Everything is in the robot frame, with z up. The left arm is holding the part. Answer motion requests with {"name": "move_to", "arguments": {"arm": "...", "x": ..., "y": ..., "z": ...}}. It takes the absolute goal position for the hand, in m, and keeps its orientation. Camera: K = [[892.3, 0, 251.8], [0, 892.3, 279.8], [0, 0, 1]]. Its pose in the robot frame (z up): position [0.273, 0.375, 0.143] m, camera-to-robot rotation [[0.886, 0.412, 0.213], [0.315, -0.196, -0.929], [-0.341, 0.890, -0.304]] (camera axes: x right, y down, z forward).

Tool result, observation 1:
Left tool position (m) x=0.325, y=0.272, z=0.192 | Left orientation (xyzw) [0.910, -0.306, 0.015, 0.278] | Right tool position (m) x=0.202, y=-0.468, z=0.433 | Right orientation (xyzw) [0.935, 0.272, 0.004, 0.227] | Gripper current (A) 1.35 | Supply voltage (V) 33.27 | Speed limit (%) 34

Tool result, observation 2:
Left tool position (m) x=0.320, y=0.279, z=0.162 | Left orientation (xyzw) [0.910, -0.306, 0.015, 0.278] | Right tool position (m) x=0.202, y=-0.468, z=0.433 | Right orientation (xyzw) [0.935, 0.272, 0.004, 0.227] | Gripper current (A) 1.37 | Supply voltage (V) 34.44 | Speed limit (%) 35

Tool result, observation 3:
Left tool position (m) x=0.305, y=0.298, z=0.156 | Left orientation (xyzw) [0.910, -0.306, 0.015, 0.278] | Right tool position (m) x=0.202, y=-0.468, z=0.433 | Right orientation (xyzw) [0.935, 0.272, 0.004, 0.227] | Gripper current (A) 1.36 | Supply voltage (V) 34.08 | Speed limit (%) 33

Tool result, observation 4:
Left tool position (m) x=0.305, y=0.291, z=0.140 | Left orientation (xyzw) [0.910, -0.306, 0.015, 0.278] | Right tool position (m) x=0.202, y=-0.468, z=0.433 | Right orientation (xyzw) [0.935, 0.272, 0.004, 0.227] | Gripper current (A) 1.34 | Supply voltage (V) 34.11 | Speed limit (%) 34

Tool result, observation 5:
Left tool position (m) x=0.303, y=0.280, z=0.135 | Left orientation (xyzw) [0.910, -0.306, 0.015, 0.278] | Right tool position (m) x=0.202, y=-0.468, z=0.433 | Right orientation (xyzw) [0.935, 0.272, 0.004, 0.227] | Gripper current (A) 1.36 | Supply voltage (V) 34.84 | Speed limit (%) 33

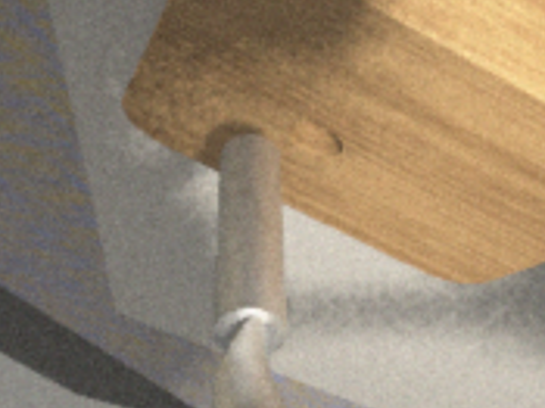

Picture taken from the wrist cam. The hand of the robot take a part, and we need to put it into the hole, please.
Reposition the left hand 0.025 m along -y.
{"name": "move_to", "arguments": {"arm": "left", "x": 0.303, "y": 0.255, "z": 0.135}}
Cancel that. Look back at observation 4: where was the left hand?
x=0.305, y=0.291, z=0.140
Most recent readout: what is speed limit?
33%
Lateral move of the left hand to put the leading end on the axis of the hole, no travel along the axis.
{"name": "move_to", "arguments": {"arm": "left", "x": 0.313, "y": 0.277, "z": 0.135}}
